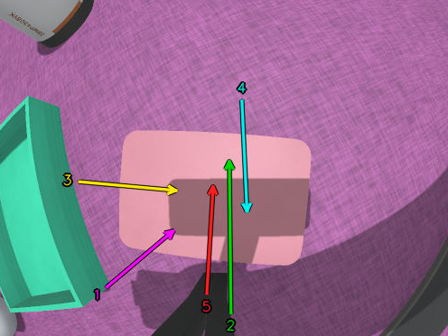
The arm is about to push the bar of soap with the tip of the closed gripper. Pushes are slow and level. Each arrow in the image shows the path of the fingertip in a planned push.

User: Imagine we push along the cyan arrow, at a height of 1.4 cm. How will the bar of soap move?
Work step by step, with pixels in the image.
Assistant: The push goes from (241, 100) to (247, 211).
In the image, it goes mostly down.
The center of mass is at (211, 195).
The push's line passes right of the center of mass.
Pushing down, right of the center of mass, turns it clockwise.
Answer: It slides, and turns clockwise by about 30° (seen from above).
